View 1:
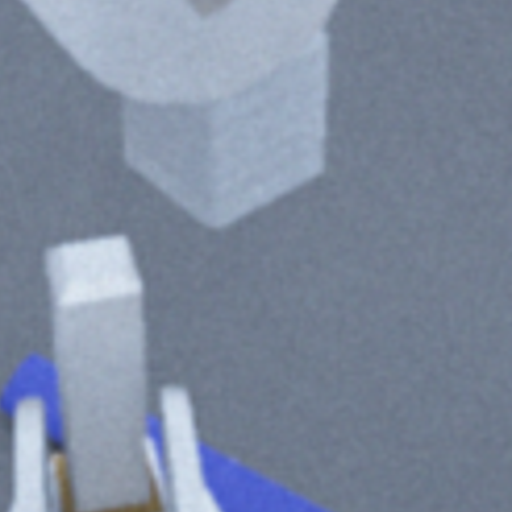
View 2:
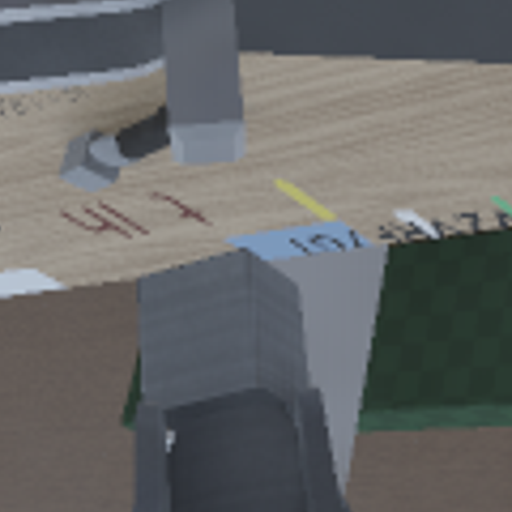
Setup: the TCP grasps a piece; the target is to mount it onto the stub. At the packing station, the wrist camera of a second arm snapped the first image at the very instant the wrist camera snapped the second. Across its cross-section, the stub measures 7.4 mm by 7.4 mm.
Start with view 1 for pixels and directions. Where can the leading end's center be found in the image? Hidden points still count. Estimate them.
(222, 165)

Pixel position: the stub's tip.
(92, 260)

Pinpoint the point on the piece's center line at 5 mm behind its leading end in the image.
(222, 121)

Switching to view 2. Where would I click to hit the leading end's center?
(218, 281)

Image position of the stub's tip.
(208, 151)

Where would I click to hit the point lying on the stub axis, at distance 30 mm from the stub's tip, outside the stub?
(232, 452)

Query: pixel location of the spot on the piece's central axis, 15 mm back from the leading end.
(230, 424)

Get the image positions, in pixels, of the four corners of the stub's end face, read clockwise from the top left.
(182, 142), (233, 138), (234, 161), (184, 165)

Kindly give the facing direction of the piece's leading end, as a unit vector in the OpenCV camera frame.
[-0.10, -0.84, 0.53]

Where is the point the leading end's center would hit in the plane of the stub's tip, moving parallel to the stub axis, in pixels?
(212, 204)

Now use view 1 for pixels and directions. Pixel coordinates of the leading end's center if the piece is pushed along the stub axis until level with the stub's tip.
(222, 239)

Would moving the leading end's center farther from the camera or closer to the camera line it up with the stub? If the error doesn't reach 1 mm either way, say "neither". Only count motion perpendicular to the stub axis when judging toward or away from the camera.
Closer

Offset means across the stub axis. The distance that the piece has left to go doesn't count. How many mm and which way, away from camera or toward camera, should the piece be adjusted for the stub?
2.4 mm toward the camera.

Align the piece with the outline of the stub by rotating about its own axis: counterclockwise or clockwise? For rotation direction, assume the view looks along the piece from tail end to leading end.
Clockwise

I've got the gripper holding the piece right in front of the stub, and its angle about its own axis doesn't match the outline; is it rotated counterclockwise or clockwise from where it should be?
It's rotated 25.7° counterclockwise from where it should be.

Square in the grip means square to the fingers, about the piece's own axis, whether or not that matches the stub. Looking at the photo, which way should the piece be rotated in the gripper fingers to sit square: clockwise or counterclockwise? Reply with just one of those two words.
clockwise

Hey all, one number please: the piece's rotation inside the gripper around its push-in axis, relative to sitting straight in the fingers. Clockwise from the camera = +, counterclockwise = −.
-25.7°
